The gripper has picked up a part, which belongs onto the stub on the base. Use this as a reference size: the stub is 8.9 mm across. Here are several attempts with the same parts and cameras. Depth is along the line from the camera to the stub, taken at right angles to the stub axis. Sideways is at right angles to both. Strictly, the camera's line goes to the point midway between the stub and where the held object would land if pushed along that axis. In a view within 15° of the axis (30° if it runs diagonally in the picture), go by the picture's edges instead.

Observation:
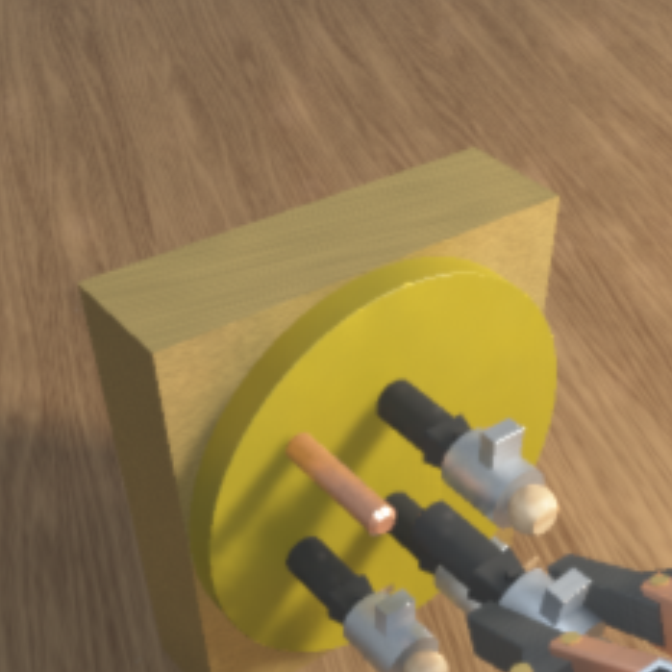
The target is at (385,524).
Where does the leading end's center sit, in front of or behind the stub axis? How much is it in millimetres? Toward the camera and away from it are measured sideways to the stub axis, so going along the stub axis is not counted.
behind, 10.0 mm
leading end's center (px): (427,520)
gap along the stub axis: 2.7 mm

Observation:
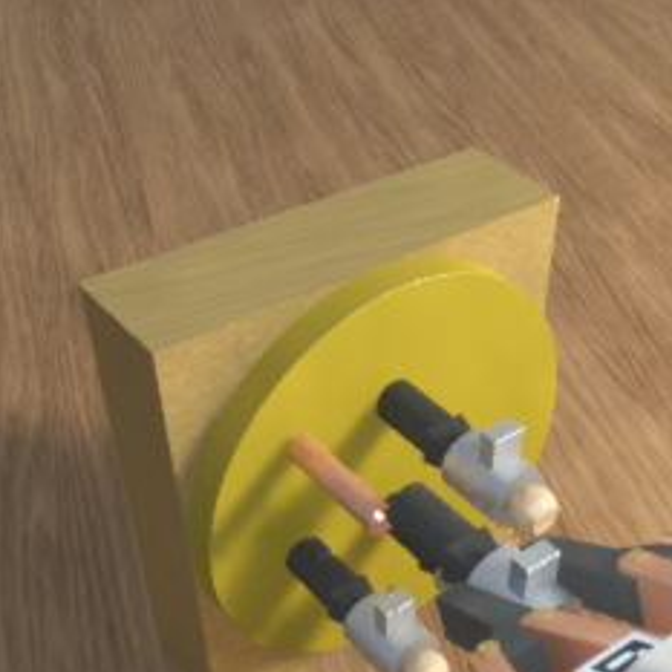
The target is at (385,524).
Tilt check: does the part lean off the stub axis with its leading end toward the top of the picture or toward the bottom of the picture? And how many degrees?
down, 0.3°
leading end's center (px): (406,504)
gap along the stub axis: 2.2 mm

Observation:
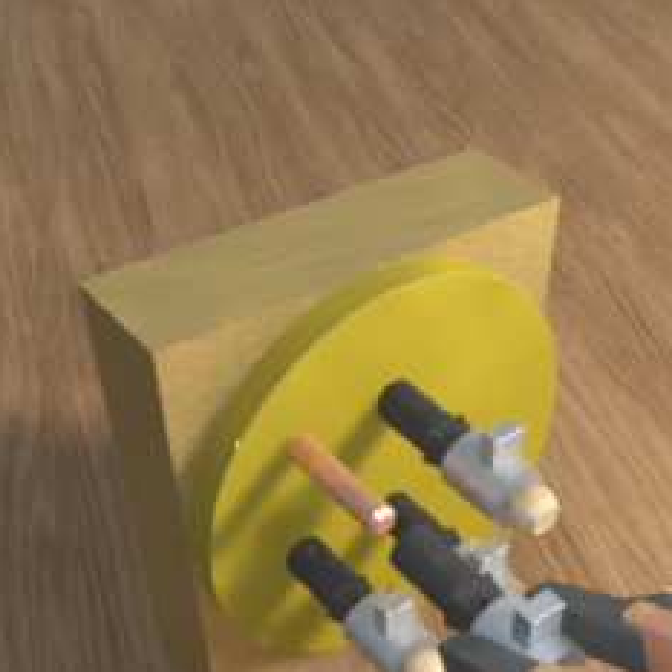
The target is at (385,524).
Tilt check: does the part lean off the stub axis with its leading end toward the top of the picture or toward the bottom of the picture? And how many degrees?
up, 0.2°
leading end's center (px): (409,546)
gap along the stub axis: 10.1 mm
